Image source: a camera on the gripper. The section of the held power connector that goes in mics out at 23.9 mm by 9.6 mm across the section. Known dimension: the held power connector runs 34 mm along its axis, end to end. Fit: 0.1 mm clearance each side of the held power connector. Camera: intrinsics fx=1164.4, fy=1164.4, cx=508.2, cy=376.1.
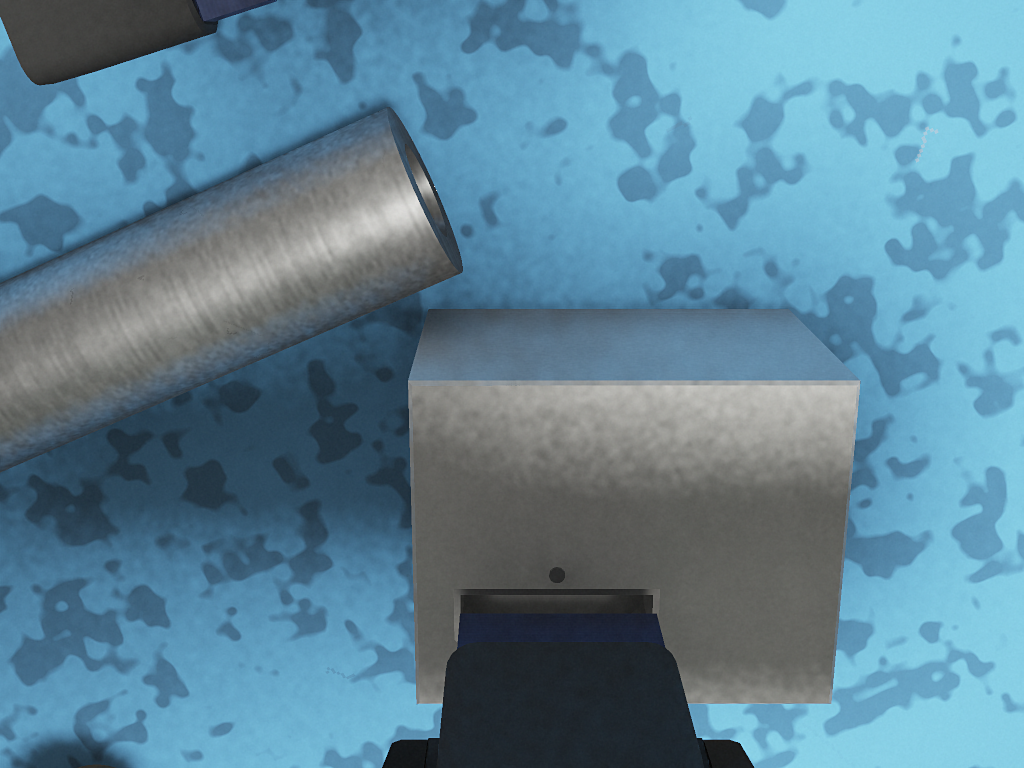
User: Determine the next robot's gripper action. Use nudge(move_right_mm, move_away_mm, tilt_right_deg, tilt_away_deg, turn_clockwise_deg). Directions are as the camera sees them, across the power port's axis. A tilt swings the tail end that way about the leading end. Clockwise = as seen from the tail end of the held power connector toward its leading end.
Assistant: nudge(0.0, 0.0, 0, 0, 0)

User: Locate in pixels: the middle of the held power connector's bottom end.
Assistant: (557, 647)

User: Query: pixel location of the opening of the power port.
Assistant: (556, 630)

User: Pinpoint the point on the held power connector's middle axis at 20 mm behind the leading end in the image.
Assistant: (565, 743)

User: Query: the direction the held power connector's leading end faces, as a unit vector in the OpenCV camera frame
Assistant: [0.00, -0.28, 0.96]

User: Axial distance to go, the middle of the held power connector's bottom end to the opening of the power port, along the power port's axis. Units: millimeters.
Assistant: 4.4 mm

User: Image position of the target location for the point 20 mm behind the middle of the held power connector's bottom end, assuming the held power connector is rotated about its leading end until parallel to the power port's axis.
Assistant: (565, 743)

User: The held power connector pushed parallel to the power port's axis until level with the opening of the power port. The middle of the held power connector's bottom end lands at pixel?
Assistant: (556, 629)
